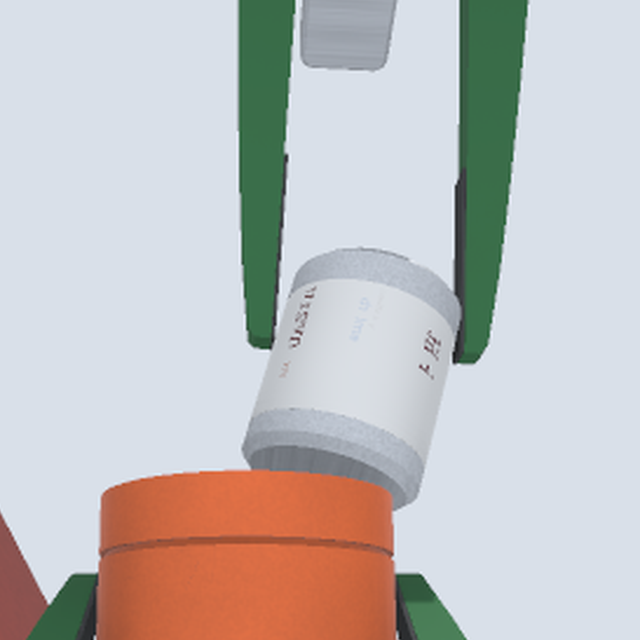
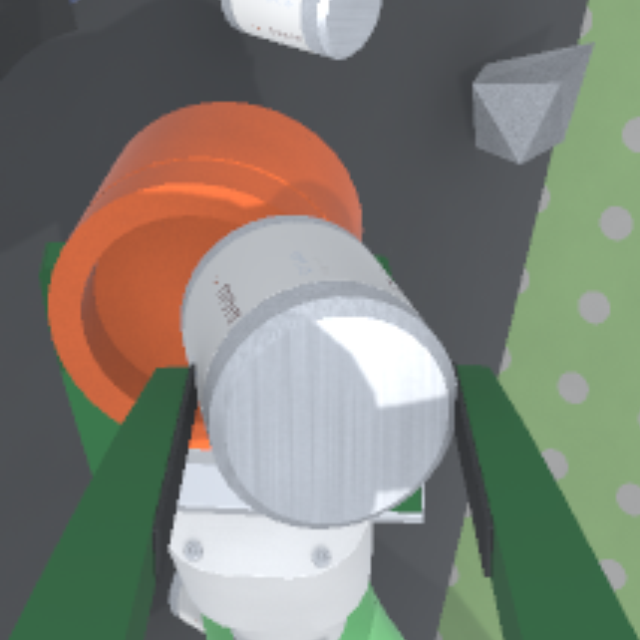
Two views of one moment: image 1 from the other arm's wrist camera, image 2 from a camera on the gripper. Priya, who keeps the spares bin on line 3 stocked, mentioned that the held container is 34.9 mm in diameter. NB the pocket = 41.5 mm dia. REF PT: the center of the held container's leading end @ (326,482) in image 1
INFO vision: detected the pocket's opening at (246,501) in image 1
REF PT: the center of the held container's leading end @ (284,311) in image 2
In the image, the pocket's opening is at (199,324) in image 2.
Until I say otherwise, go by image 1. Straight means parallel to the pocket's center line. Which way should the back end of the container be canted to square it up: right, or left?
It should be canted left.
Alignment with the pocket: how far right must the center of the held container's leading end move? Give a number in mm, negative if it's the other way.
-15.0
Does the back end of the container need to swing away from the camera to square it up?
No
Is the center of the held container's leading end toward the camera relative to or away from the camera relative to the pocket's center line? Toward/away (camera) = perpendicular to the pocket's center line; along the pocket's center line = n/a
away
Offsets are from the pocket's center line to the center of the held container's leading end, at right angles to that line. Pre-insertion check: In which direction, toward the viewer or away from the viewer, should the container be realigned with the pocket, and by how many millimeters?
Toward the viewer, 6.7 mm
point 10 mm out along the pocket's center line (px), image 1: (246,448)
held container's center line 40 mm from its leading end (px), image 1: (374,305)
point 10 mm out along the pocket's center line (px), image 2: (189,353)
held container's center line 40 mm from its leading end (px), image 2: (335,414)
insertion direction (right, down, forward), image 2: [0.05, -0.45, 0.89]
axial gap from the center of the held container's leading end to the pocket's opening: 4.9 mm
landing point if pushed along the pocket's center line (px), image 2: (287,297)
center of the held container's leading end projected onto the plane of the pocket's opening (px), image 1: (326,507)
